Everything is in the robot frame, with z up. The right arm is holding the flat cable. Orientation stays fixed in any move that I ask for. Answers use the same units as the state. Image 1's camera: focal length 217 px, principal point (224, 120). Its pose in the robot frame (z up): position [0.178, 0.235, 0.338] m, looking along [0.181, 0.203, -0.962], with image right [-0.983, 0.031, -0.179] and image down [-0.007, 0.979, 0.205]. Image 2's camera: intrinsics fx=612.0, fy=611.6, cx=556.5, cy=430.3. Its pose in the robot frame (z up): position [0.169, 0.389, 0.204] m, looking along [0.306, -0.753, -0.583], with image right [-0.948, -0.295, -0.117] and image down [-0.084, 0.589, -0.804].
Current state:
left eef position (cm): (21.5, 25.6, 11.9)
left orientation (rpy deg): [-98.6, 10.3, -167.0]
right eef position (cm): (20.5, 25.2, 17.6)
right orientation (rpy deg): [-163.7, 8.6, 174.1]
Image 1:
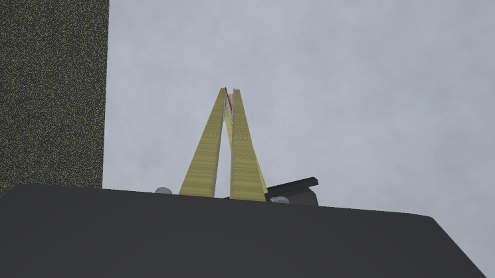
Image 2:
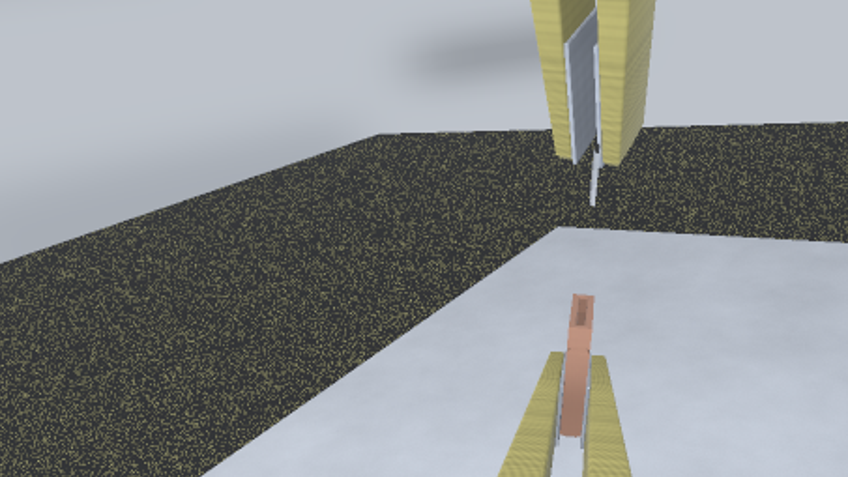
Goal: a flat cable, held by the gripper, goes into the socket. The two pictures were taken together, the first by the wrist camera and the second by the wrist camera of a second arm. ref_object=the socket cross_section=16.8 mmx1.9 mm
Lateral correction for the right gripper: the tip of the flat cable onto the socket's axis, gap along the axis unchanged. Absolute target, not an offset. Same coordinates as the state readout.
(20.4, 25.5, 17.6)
